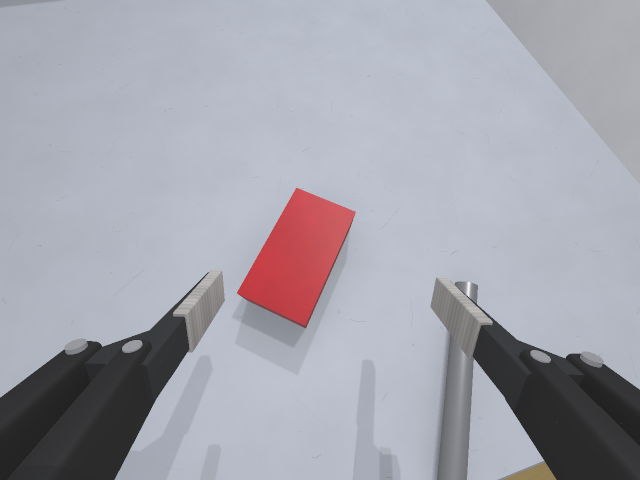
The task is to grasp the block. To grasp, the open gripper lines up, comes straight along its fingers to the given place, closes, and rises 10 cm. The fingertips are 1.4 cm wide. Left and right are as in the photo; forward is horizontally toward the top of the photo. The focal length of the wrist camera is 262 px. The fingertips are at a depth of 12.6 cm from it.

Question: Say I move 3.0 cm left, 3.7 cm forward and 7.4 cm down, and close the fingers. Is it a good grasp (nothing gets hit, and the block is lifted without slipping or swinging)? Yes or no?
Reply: Yes
